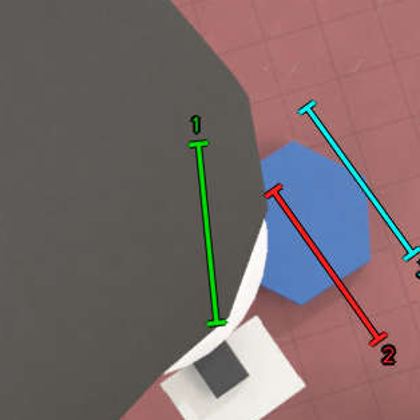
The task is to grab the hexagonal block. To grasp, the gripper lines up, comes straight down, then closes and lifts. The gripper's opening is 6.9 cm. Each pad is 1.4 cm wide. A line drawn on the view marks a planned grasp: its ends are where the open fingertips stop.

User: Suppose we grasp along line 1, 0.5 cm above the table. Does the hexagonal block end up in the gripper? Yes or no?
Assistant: No
